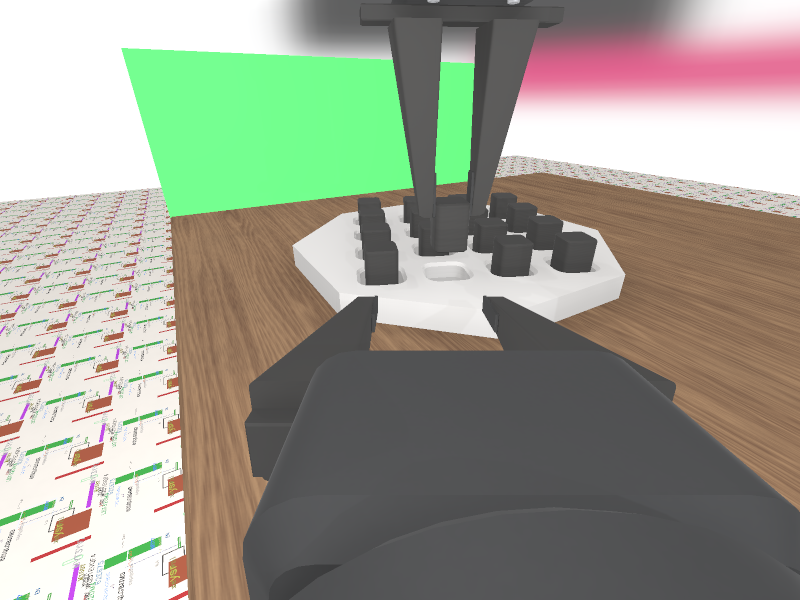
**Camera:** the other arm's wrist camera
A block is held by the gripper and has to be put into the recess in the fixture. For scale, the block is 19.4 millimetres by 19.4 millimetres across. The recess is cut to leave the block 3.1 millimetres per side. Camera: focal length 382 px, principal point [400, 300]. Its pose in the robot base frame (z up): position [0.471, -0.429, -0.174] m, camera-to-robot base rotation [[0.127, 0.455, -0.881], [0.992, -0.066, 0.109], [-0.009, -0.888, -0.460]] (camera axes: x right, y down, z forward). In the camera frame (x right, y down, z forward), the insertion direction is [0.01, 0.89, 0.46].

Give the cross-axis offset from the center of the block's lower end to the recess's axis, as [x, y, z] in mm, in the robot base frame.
[0.9, -0.2, 0.0]
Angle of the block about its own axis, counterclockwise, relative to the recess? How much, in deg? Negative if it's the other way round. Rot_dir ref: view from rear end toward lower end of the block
0
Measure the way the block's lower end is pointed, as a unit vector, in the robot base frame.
[0.00, 0.00, -1.00]
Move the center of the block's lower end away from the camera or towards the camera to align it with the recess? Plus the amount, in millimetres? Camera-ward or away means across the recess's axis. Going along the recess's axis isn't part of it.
0.9 mm towards
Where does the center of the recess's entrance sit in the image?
[446, 270]
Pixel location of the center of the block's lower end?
[448, 247]
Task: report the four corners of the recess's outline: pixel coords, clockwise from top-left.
[422, 264], [461, 262], [473, 277], [430, 280]
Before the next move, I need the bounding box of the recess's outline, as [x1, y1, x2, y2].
[422, 262, 473, 280]
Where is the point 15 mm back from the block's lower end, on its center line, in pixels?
[449, 223]
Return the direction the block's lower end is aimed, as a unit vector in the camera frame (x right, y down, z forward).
[0.01, 0.89, 0.46]
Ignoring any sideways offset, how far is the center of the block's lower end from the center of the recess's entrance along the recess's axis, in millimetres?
14.8 mm
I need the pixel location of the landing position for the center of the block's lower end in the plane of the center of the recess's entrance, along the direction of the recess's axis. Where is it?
[446, 270]
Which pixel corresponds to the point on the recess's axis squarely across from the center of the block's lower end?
[448, 248]
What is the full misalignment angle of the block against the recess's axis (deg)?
0
